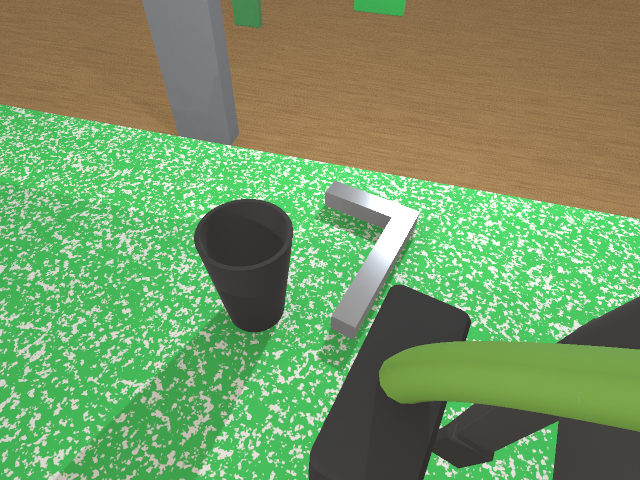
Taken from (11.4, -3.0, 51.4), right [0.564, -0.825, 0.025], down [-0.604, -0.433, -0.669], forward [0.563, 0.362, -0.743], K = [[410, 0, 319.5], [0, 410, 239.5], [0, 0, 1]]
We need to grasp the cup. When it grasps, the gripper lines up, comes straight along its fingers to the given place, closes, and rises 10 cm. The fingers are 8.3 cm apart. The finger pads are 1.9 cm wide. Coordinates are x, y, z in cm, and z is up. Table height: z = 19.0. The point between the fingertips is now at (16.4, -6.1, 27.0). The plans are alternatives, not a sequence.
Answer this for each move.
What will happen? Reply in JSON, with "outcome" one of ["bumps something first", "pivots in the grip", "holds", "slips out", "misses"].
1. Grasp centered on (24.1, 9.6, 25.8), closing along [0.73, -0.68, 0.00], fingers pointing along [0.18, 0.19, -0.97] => {"outcome": "slips out"}
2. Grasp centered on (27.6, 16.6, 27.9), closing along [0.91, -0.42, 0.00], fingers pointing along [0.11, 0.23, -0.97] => {"outcome": "slips out"}
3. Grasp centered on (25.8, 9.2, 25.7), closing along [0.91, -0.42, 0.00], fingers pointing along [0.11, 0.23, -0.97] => {"outcome": "slips out"}
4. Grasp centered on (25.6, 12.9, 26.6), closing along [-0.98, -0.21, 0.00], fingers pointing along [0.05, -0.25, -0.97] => {"outcome": "holds"}
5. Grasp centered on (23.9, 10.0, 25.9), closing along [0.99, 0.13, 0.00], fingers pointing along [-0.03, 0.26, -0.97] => {"outcome": "bumps something first"}
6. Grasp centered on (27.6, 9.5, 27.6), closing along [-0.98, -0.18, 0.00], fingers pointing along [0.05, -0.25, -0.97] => {"outcome": "bumps something first"}
